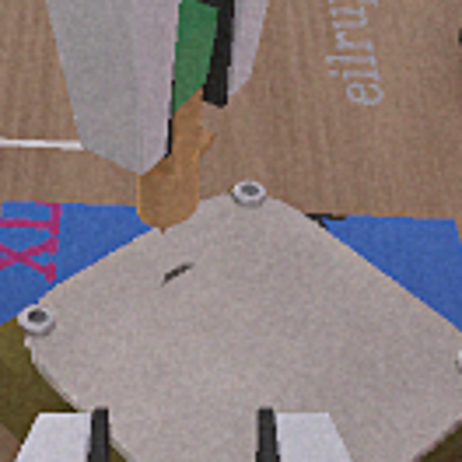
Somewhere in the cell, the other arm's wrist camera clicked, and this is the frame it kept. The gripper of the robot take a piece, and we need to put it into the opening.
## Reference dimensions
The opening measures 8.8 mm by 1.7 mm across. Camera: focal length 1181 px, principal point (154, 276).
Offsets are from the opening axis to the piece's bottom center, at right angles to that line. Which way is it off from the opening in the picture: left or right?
Left
